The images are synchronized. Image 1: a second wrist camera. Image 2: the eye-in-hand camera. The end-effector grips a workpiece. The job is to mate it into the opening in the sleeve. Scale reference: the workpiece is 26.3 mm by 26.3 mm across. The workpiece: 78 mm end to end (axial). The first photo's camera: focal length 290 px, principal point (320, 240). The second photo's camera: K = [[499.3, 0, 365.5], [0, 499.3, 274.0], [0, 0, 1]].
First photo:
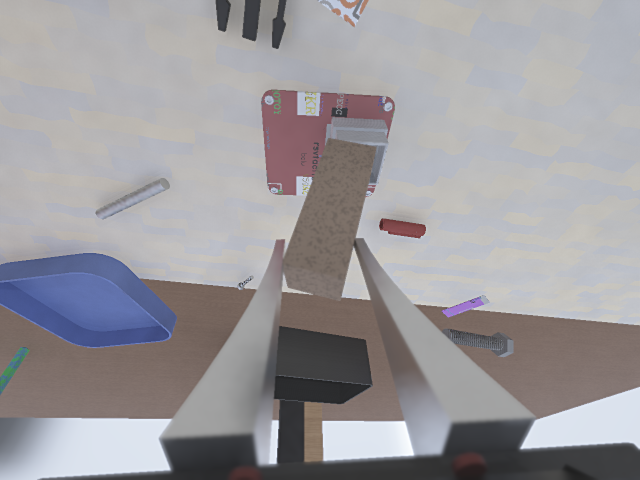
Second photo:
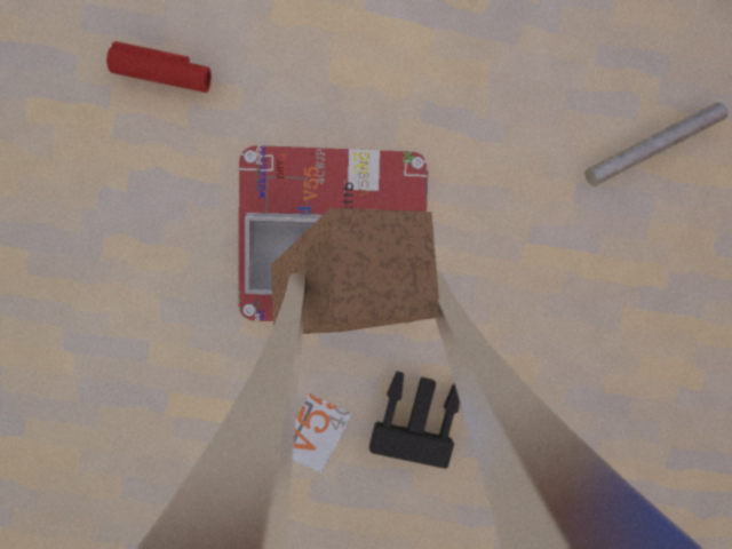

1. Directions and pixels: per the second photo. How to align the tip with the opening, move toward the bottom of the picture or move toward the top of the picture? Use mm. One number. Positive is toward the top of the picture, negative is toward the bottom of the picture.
15
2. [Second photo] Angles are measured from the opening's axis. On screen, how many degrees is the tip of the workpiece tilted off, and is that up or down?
13°, down
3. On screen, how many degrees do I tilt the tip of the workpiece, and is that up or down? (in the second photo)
13°, up
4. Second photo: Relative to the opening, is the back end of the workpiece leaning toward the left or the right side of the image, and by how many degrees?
Toward the right side, 17 degrees
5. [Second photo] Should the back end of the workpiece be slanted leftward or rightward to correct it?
It should be slanted leftward.
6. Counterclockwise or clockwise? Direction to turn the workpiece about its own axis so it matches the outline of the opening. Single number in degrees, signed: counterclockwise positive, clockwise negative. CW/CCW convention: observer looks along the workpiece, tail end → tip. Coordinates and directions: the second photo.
-2
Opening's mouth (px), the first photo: (359, 164)
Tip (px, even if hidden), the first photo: (350, 160)
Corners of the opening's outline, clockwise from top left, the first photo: (340, 143), (385, 145), (376, 183), (335, 182)
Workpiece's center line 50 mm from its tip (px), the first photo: (328, 231)
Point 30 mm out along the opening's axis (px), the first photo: (365, 192)
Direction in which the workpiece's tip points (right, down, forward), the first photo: [0.26, -0.83, 0.49]
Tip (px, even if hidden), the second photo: (306, 298)
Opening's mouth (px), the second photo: (284, 256)
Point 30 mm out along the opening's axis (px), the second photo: (276, 259)
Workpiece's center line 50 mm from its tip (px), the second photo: (349, 280)
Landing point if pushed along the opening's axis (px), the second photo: (308, 292)
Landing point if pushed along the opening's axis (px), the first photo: (346, 142)
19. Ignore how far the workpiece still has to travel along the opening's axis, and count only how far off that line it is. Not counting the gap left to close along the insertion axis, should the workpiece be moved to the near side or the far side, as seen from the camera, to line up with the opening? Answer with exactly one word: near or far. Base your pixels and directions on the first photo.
far
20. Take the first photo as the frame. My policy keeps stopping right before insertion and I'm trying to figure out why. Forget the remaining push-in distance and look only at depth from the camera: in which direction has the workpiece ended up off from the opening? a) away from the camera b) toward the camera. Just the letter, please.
b
